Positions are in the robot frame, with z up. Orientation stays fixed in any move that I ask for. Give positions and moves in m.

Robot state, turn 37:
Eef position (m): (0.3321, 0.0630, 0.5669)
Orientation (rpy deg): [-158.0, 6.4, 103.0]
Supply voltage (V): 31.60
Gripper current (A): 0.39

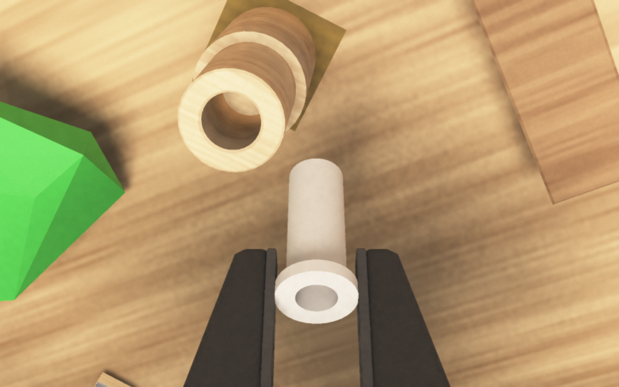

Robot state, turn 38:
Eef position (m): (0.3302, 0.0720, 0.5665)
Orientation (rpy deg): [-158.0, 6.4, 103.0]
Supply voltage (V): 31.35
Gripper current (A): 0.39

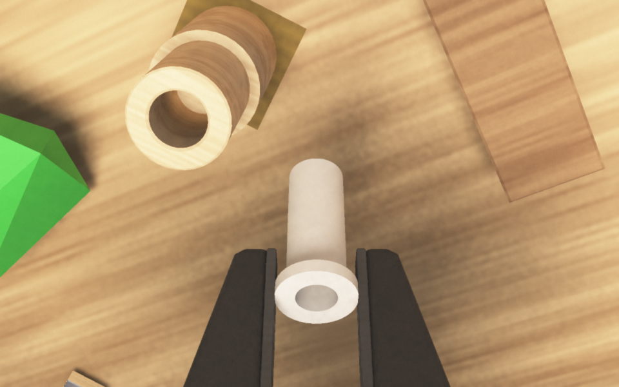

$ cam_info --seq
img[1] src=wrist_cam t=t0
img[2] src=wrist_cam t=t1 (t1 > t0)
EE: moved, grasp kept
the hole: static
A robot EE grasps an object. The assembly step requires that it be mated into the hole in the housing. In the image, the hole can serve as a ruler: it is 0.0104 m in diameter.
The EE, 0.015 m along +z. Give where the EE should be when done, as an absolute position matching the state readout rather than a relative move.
(0.3302, 0.0720, 0.5815)
